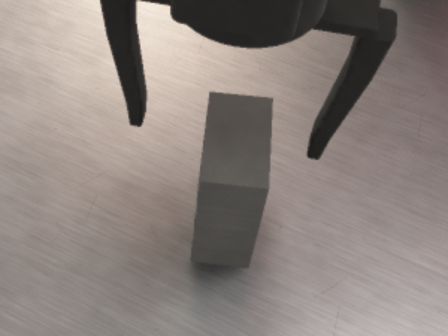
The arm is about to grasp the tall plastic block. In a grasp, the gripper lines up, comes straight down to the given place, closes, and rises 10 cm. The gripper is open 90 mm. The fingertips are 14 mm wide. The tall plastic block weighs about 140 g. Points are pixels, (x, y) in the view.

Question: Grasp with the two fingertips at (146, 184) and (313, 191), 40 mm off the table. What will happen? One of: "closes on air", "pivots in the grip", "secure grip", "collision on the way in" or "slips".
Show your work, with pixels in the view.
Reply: Way in: clear.
The fingers overlap it by 41 mm from their tips.
Width at the pads: 33 mm
Once gripped, the pads press on it about 5° from head-on.
Weight: about 140 g
Center of mass: (229, 183), 3 mm horizontally from the middle of where it's gripped
The pads can hold that.
Answer: secure grip
